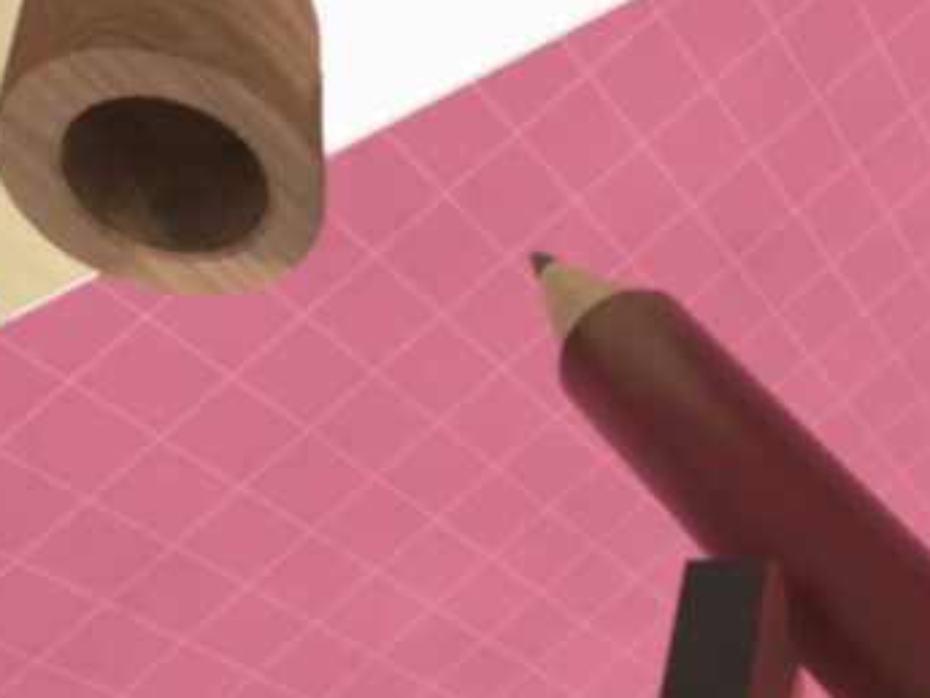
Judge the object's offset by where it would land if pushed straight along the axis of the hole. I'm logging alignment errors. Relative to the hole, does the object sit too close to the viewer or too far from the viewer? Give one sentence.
It sits too far from the viewer.
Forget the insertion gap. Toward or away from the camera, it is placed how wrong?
Too far away from the camera
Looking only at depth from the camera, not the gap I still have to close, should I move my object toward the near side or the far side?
Toward the near side.
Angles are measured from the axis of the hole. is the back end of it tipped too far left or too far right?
right
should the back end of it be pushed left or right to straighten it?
left
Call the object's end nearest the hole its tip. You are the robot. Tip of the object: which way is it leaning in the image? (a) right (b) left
b
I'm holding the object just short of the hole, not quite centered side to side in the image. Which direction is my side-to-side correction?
Leftward.
